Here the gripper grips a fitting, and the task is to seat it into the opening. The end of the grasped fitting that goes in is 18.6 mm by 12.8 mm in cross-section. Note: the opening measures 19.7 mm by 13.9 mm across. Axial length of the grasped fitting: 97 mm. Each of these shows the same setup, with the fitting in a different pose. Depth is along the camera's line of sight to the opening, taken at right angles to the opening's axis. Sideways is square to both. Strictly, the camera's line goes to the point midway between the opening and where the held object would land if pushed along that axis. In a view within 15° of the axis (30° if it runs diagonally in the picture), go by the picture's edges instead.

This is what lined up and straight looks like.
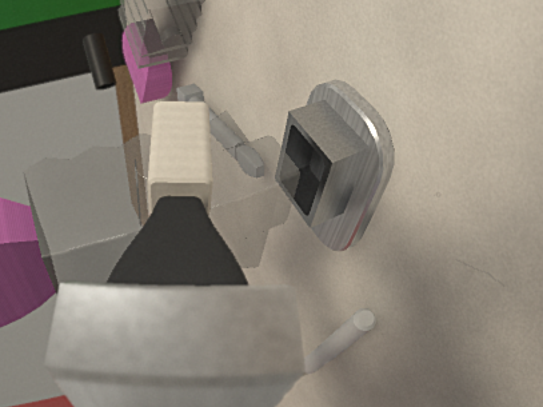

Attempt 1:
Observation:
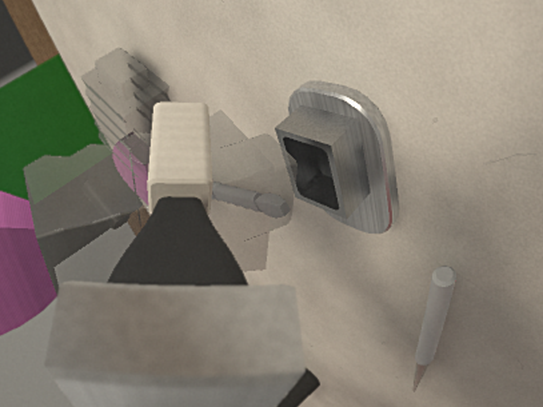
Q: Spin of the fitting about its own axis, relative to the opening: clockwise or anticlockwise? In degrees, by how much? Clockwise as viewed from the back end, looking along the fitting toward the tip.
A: clockwise, 10.6°

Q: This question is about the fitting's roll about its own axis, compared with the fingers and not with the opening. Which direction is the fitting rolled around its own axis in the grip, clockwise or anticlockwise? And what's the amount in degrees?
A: anticlockwise, 10.7°
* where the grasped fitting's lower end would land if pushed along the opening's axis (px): (305, 155)

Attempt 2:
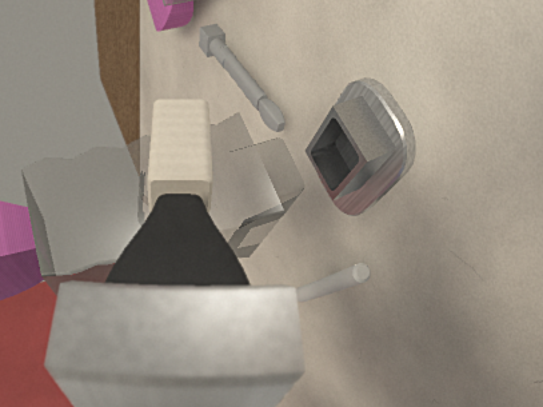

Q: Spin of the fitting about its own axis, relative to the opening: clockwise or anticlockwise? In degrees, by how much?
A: clockwise, 0.6°

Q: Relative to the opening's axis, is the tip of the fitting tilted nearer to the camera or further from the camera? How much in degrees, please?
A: nearer, 2.2°

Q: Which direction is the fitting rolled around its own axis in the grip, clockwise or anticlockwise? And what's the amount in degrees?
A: clockwise, 16.3°
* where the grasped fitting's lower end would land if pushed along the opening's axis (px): (362, 147)

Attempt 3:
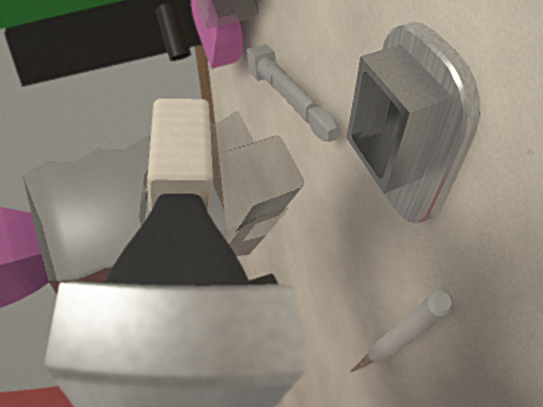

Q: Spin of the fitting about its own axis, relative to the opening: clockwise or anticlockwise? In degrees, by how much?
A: clockwise, 16.5°

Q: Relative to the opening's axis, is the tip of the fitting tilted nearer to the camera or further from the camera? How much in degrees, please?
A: further, 9.8°

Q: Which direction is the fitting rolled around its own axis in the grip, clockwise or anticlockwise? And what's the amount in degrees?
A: clockwise, 16.5°
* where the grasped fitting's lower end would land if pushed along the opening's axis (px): (345, 154)

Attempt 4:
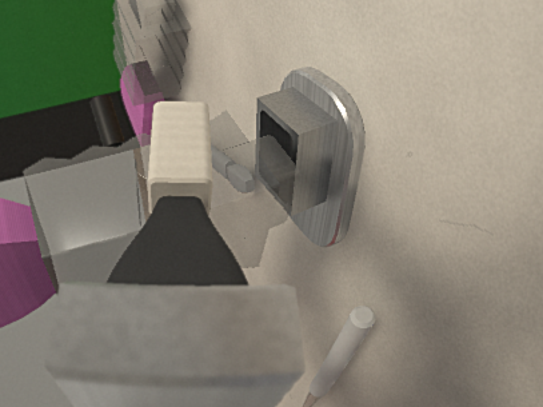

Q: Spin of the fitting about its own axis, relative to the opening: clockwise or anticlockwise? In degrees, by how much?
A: clockwise, 10.7°

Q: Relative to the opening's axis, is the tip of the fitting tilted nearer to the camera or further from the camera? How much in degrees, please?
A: 0.0°

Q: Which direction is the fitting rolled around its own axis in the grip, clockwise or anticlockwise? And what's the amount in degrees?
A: 0.0°
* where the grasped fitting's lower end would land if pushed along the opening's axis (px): (284, 177)

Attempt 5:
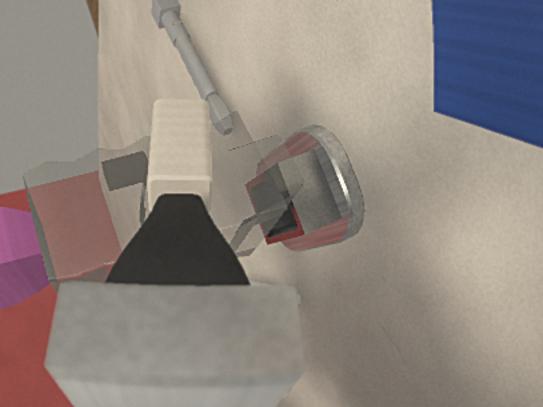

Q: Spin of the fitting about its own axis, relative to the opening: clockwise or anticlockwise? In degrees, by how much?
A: anticlockwise, 14.4°

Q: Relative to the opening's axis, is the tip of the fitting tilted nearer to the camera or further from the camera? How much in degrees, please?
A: 0.0°

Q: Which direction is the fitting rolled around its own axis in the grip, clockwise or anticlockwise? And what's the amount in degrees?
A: clockwise, 15.3°
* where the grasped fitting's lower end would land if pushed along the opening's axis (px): (280, 176)

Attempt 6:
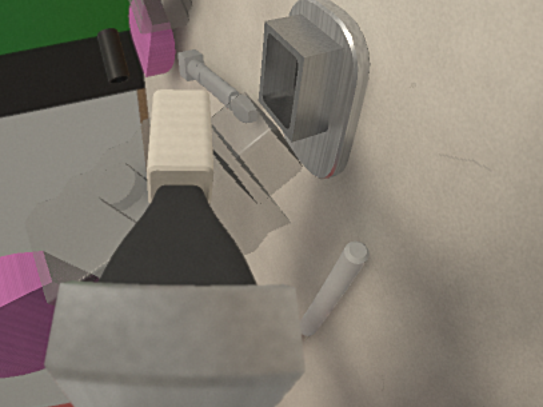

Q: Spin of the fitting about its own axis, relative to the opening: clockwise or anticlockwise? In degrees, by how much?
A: clockwise, 3.6°

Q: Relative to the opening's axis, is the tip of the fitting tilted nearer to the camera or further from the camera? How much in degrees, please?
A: nearer, 19.3°

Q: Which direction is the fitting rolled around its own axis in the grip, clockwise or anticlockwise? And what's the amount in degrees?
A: anticlockwise, 1.7°
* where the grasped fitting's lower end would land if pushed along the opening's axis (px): (312, 119)

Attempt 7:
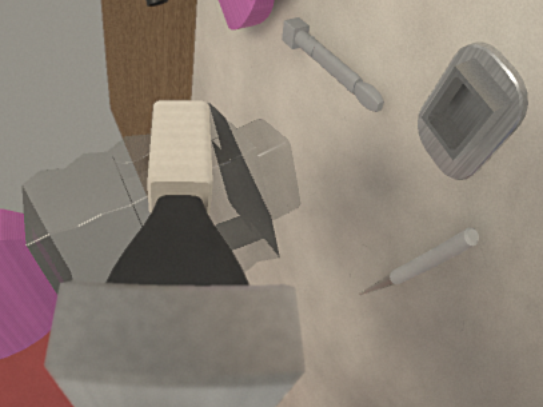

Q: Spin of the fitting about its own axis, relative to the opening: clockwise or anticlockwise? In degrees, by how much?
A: anticlockwise, 29.0°

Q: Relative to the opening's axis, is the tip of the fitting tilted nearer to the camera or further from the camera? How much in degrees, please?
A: nearer, 8.2°

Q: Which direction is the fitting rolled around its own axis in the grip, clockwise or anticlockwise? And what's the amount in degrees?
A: anticlockwise, 17.3°
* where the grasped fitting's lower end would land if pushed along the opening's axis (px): (456, 90)
